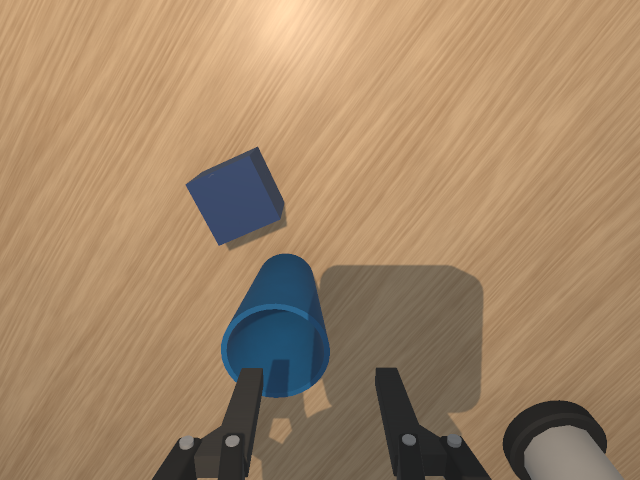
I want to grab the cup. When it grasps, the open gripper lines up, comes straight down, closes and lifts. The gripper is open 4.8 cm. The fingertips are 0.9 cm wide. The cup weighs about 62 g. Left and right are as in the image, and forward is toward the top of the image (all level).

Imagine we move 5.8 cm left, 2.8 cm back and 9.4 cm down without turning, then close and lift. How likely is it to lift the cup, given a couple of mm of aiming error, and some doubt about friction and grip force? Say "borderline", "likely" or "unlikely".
likely

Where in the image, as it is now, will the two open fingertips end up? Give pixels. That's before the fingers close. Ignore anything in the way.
(191, 324) and (265, 324)
